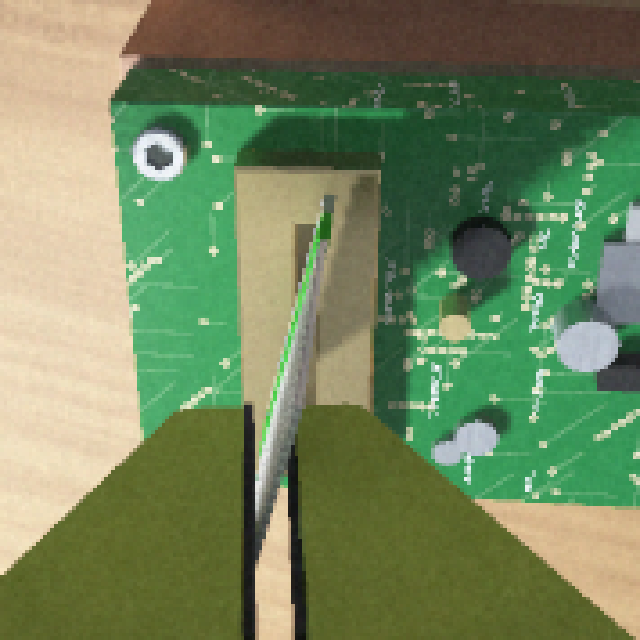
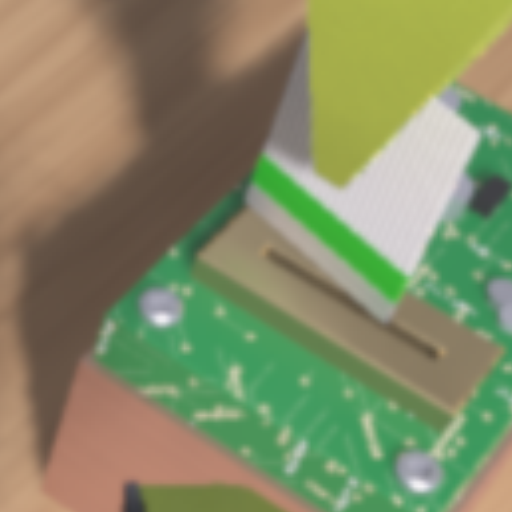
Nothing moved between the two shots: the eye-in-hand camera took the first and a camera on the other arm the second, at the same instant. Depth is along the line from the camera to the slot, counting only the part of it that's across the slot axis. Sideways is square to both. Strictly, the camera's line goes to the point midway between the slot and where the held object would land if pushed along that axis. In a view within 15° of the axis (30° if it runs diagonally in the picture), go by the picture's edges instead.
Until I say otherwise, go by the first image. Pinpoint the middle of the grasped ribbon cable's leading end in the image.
[300, 305]
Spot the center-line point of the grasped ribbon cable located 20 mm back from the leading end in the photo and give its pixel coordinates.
[281, 416]
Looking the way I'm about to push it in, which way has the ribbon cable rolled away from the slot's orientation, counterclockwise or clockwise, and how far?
Clockwise, 13°.
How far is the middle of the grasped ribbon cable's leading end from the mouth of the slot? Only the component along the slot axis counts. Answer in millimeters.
3.9 mm
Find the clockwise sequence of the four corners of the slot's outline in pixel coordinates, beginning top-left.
[295, 225], [317, 226], [316, 437], [296, 436]
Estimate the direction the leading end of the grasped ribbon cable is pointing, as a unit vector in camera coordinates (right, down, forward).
[0.11, -0.52, 0.85]
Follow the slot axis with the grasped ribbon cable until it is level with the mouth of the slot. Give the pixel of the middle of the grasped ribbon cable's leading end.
[303, 286]
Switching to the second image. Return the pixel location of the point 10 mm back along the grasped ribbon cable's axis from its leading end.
[335, 211]
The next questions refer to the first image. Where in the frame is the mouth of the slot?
[306, 337]
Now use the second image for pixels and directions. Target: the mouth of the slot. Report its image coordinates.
[349, 300]
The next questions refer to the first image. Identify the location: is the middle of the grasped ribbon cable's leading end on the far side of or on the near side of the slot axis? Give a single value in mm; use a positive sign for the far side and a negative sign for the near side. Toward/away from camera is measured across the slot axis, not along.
-6.6
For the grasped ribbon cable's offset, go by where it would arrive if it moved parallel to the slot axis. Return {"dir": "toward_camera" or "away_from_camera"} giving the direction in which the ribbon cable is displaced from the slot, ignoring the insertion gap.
{"dir": "toward_camera"}
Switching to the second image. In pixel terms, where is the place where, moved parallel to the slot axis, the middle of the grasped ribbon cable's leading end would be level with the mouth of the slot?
[308, 277]
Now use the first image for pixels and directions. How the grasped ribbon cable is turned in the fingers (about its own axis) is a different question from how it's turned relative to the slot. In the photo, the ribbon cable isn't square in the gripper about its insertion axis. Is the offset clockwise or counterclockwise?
Clockwise
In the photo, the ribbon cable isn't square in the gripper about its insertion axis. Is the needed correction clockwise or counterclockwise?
Counterclockwise
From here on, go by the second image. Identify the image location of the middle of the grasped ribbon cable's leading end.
[315, 259]
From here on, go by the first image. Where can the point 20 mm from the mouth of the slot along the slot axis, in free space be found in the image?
[289, 446]
